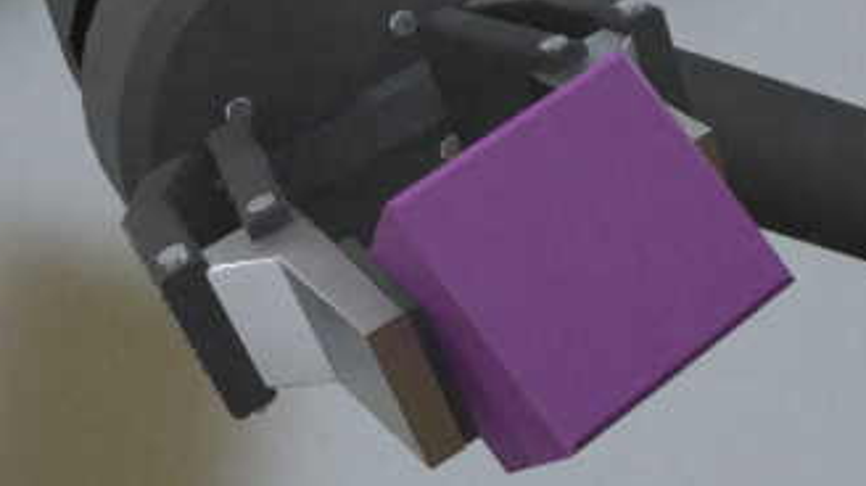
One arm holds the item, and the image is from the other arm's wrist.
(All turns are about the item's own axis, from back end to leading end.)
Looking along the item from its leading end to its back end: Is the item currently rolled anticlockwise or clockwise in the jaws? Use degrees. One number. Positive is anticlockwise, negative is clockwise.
4.5

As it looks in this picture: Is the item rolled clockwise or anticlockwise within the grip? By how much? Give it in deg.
4.5° anticlockwise

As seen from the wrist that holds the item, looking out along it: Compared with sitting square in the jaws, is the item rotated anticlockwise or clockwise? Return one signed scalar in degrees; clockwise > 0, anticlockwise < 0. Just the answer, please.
4.5

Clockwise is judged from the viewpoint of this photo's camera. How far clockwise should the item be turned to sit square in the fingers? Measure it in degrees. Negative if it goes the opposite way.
4.5
